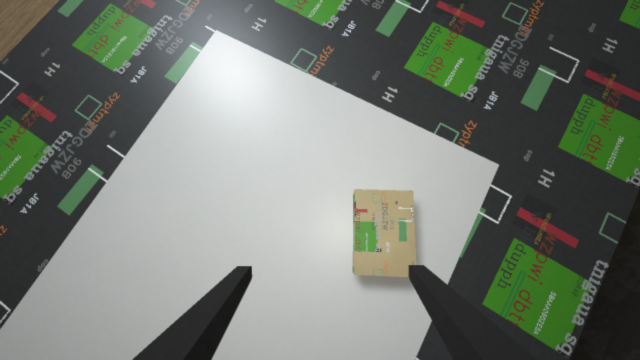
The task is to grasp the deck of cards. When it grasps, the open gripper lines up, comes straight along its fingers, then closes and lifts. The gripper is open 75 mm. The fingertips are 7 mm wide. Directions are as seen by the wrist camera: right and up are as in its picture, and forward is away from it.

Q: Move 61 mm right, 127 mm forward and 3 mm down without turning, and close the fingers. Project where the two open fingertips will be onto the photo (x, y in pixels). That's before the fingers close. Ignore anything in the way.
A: (348, 227) and (424, 226)

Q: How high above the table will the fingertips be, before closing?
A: 12 mm

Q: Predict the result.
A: It's held firmly, and lifts cleanly.

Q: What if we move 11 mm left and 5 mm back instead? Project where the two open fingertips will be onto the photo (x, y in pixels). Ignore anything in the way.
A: (225, 275) and (388, 274)

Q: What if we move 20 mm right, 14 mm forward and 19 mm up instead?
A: (296, 227) and (436, 225)
